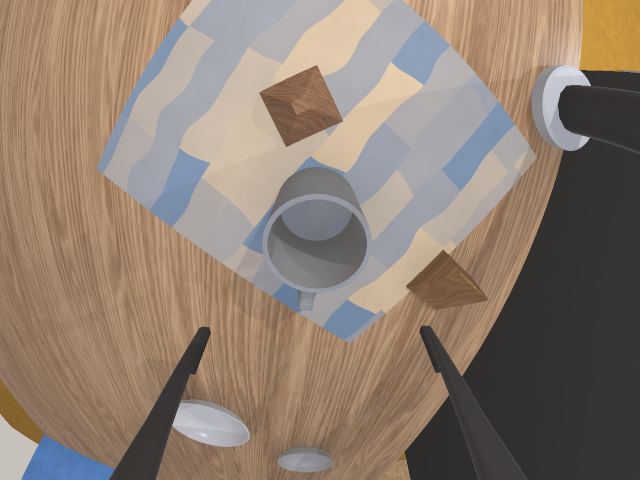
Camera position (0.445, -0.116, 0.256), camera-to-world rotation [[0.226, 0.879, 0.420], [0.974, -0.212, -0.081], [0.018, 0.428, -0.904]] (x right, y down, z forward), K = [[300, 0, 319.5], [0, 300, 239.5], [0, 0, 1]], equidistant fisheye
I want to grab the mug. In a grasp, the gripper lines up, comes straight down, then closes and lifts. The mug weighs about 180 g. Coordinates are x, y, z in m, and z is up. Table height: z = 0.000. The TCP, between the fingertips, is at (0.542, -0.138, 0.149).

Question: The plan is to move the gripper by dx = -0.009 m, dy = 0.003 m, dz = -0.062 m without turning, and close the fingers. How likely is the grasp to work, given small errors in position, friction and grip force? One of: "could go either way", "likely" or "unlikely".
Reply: unlikely

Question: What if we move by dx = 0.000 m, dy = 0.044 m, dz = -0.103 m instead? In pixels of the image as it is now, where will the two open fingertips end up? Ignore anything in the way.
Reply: (302, 228) and (432, 228)

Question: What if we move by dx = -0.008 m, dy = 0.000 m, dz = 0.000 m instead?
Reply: (204, 318) and (419, 317)
